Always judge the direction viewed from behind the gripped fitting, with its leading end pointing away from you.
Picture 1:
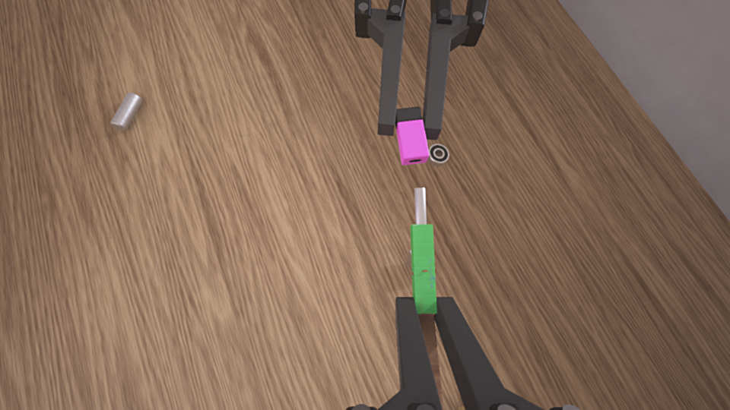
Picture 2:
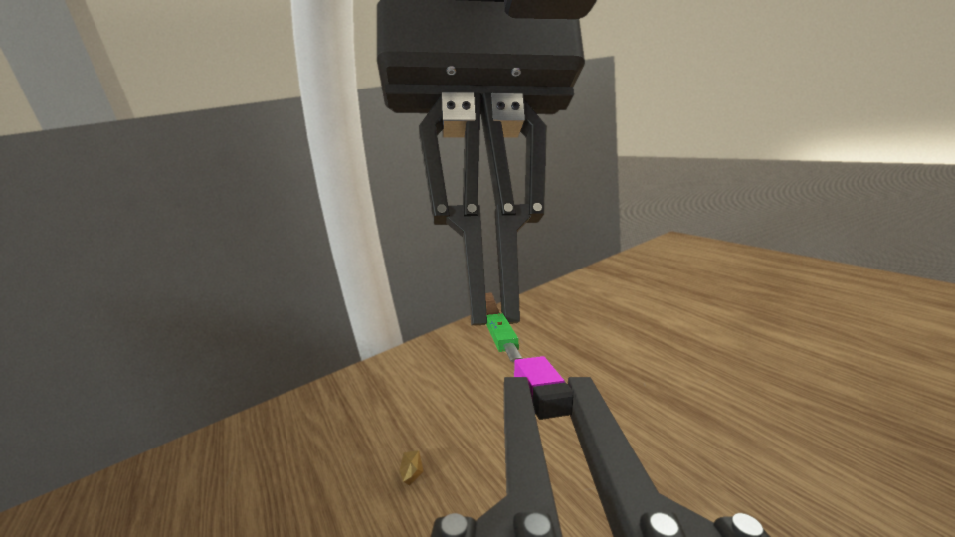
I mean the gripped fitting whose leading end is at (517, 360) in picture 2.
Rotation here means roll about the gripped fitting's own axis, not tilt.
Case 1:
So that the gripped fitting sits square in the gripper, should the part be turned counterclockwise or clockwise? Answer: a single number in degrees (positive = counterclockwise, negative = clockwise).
3.8
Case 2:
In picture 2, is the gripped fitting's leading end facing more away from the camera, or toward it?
Toward
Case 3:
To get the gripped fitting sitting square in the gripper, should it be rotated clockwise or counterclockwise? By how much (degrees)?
Counterclockwise, 3.8°
